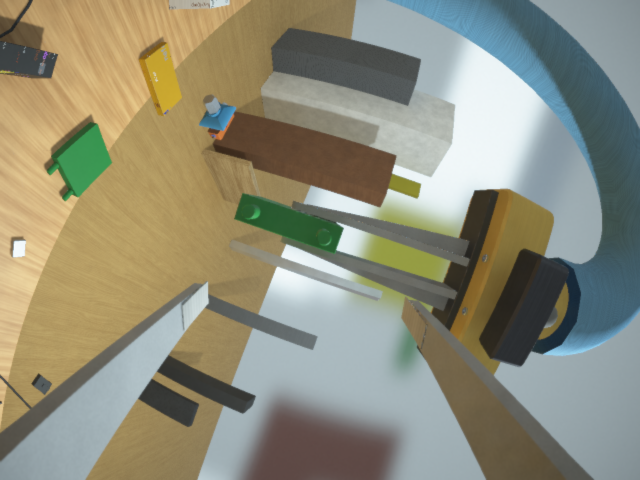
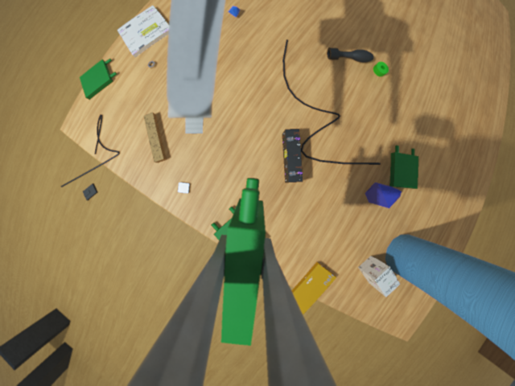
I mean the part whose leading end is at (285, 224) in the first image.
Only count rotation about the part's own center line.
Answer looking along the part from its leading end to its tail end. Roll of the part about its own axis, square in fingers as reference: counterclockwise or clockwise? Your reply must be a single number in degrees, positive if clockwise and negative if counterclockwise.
1.3

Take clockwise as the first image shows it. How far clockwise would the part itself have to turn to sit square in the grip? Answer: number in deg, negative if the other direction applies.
-1.3
